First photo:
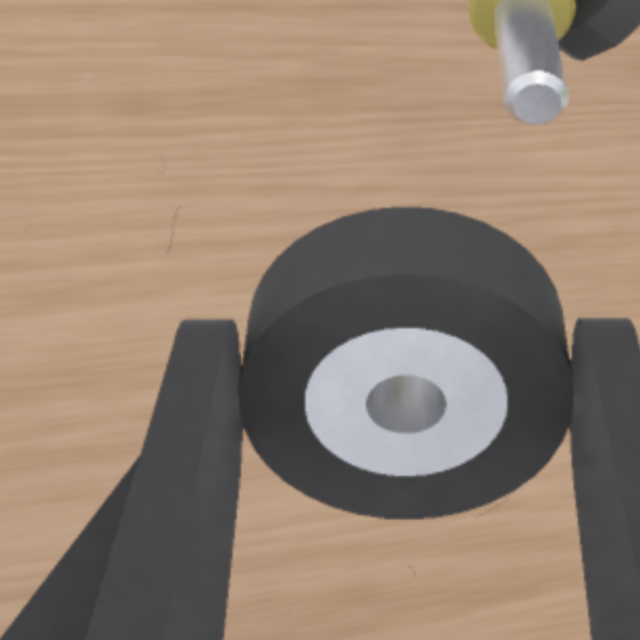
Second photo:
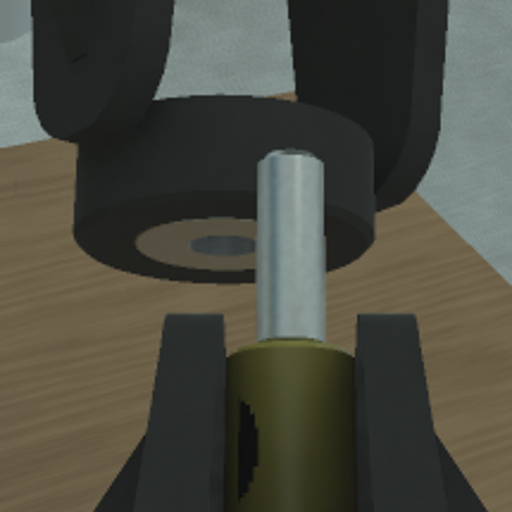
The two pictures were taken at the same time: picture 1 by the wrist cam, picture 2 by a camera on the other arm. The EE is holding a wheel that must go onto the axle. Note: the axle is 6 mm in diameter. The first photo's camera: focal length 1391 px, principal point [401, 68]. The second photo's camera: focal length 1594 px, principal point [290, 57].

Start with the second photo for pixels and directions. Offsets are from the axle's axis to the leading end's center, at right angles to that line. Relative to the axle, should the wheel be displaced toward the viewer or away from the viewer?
Toward the viewer

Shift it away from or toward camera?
Toward

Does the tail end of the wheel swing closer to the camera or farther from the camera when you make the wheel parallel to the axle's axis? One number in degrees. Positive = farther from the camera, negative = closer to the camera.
-0.3

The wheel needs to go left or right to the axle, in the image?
Right

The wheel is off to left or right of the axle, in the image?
Left
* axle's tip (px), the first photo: [536, 103]
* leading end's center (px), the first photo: [405, 327]
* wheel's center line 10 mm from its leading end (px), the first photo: [406, 398]
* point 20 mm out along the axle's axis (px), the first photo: [557, 237]
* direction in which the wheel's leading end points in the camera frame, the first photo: [0.00, -0.52, 0.85]
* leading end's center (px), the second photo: [224, 245]
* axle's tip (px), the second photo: [290, 157]
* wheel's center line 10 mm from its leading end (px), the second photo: [225, 157]
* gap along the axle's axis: 0.2 mm
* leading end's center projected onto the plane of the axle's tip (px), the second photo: [224, 248]
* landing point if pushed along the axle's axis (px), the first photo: [405, 326]

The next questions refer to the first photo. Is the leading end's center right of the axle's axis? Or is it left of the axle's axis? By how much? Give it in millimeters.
left, 14.2 mm

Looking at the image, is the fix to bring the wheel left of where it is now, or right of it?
The fix is to bring it right.

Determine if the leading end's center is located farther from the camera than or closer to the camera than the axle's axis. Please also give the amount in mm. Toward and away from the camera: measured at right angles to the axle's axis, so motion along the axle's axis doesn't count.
farther, 26.1 mm

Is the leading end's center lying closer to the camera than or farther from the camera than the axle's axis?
farther

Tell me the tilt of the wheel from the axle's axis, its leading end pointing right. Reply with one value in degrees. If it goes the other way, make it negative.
0.1
